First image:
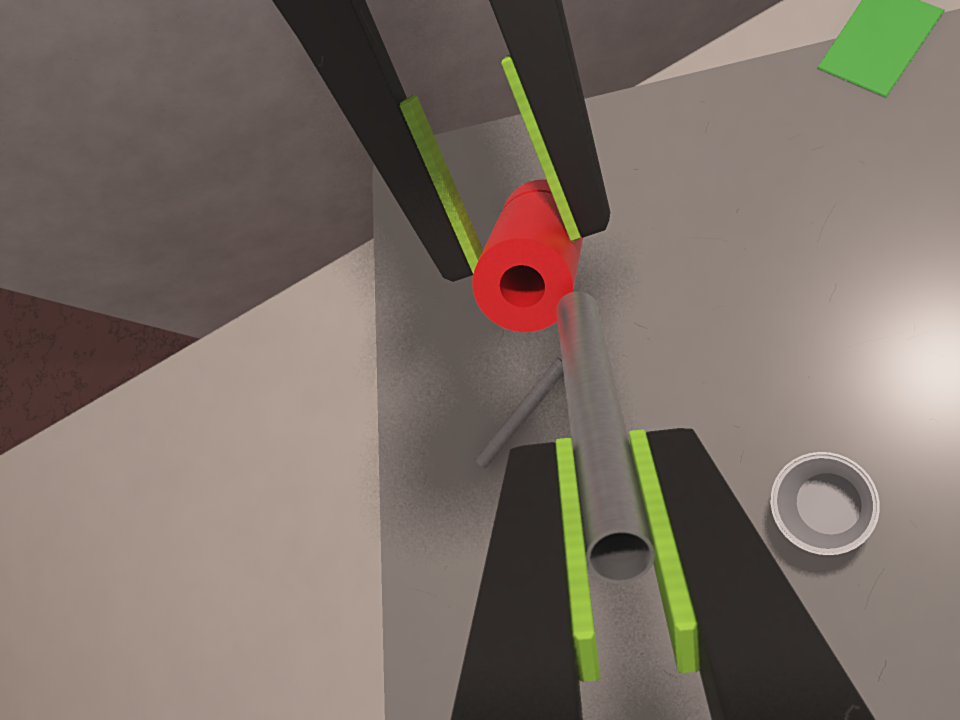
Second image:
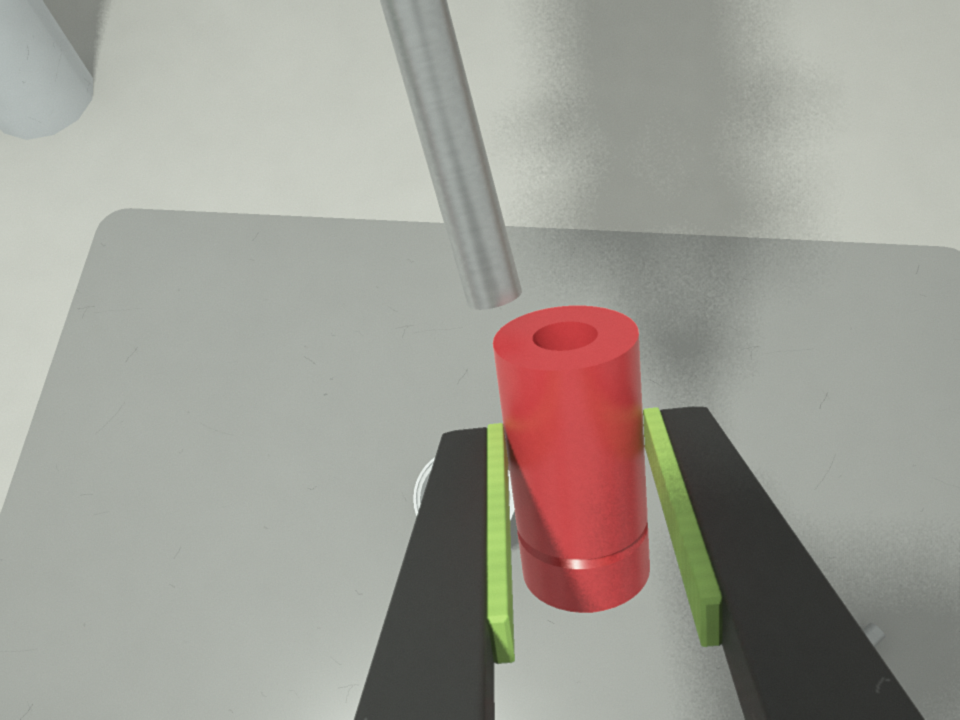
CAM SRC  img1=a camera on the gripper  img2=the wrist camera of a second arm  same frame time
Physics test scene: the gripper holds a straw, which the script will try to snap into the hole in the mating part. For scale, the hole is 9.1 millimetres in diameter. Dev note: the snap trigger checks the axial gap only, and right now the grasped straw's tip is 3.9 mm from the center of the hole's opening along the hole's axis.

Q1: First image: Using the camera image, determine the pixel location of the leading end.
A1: [577, 310]
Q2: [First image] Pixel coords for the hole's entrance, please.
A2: [522, 286]
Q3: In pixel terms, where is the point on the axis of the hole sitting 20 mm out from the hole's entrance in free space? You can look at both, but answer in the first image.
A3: [508, 329]
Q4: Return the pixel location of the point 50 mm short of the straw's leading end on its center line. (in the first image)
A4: [601, 450]
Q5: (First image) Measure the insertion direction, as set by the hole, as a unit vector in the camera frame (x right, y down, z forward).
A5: [0.17, -0.45, 0.88]
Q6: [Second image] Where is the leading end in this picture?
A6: [494, 297]
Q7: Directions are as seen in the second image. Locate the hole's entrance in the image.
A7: [564, 335]
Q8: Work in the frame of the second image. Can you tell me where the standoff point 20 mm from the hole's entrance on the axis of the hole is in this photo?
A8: [552, 196]
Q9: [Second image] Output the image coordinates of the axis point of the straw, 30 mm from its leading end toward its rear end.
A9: [437, 89]
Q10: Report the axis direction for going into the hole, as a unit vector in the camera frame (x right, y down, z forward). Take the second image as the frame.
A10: [0.12, 0.89, 0.44]
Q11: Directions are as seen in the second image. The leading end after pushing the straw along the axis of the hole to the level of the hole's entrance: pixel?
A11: [497, 322]
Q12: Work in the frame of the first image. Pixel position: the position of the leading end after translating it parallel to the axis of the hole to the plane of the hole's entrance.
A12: [578, 302]
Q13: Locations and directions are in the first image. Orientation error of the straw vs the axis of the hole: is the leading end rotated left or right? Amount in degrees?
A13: Left, 8°
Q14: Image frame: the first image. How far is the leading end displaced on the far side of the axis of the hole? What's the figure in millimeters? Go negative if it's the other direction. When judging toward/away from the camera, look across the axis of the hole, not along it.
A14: 0.6
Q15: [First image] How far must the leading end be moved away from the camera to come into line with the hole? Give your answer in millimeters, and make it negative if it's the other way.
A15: -0.6
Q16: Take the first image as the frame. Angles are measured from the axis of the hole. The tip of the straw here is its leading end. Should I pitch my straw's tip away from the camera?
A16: No.
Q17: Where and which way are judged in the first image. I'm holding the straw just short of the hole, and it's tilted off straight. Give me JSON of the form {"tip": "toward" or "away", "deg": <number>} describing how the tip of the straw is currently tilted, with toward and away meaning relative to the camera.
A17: {"tip": "away", "deg": 2}
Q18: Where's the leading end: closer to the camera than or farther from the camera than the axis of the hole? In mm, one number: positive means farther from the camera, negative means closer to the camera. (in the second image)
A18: 7.0
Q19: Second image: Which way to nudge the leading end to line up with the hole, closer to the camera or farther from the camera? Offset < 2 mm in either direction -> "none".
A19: Closer
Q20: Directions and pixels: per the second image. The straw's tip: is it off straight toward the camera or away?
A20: Toward, by 2°.
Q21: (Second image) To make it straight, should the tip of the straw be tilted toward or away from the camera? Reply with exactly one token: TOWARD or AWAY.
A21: AWAY
